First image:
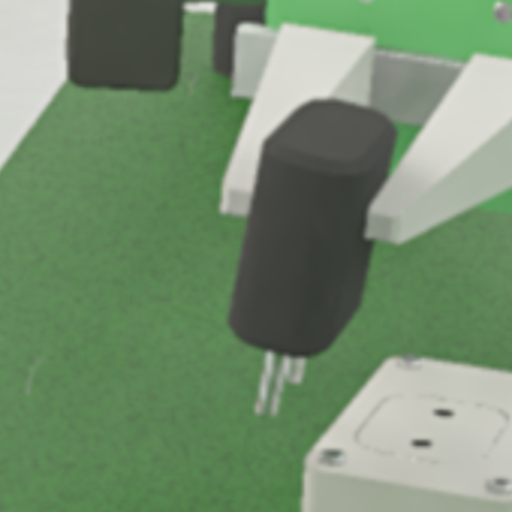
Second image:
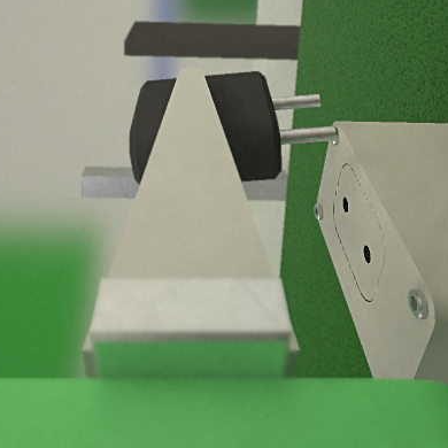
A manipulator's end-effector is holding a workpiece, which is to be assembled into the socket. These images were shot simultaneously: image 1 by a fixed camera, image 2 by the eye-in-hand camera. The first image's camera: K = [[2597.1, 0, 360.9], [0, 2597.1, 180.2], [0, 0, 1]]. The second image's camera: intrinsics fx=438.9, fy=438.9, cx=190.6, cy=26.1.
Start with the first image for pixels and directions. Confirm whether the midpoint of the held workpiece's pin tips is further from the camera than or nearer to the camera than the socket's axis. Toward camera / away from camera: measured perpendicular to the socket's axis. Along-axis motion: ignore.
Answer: nearer
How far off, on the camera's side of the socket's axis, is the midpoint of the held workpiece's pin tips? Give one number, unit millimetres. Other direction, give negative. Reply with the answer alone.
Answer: 9.2
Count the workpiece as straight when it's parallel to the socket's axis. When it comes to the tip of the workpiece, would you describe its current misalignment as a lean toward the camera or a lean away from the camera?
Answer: Away
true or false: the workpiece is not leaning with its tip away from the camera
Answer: false
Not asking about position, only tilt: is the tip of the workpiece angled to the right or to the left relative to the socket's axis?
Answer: left
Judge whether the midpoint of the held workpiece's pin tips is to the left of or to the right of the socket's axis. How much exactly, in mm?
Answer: left, 33.7 mm
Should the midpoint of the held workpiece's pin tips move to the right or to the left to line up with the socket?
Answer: right
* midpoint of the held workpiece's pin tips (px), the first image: (278, 396)
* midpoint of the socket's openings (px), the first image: (432, 427)
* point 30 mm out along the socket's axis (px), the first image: (442, 298)
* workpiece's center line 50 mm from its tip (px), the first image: (322, 182)
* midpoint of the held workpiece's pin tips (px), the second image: (327, 115)
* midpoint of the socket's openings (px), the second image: (355, 227)
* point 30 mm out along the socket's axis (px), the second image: (261, 226)
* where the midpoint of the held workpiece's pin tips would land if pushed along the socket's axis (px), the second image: (353, 116)
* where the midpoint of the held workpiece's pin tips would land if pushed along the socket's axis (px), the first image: (275, 433)
